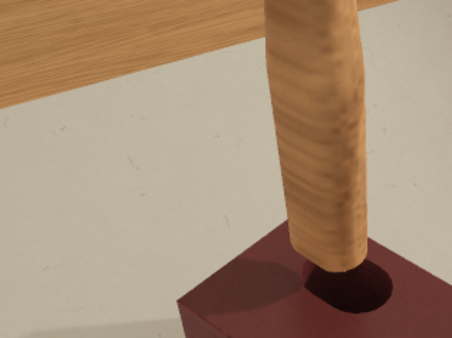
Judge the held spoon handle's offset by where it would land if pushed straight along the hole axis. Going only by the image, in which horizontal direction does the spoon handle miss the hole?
Leftward
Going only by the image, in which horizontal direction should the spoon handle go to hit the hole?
Rightward
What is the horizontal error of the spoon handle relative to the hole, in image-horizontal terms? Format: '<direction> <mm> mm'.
left 3.4 mm
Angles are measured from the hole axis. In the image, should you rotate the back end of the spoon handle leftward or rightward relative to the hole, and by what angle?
Rightward, 2°
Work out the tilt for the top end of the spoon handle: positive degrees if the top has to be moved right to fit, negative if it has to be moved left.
+2°
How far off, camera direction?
1.9 mm too far from the camera.
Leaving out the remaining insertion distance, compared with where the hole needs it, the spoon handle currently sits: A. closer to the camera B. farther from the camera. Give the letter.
B
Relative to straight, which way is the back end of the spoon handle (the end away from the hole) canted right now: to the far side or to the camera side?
Camera side
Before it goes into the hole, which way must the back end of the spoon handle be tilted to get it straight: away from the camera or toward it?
The back end must be tilted 5° away from the camera.
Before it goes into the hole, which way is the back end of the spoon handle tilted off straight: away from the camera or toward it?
The back end is tilted 5° toward the camera.
